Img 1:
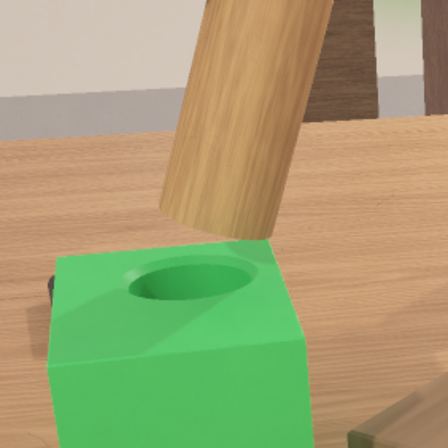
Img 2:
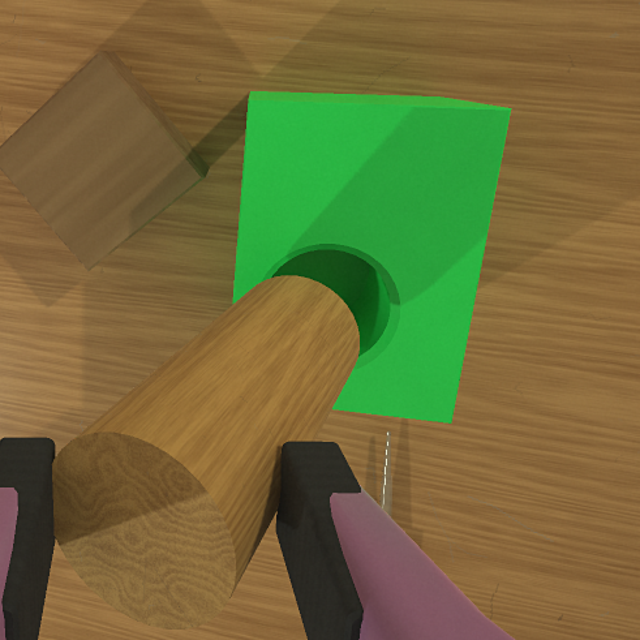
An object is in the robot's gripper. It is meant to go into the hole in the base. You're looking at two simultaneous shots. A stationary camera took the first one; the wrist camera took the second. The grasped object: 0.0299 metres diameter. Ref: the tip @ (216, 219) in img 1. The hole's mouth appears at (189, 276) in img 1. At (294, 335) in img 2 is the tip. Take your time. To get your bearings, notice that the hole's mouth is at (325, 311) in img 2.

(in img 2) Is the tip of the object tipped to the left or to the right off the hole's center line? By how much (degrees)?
18.2° right
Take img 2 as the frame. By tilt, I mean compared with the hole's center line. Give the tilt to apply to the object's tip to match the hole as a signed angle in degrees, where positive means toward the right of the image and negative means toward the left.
-18.2°
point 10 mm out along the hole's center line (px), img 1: (185, 240)
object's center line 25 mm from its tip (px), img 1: (238, 127)
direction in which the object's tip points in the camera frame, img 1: [-0.30, 0.91, 0.30]
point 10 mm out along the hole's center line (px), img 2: (329, 325)
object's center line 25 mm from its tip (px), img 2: (260, 377)
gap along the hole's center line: 14.2 mm
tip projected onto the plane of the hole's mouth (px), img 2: (291, 314)
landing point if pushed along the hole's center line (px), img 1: (221, 271)
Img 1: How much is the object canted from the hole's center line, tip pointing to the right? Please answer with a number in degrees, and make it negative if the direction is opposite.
-18.8
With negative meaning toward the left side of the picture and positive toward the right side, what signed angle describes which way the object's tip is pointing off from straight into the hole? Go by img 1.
-18.8°
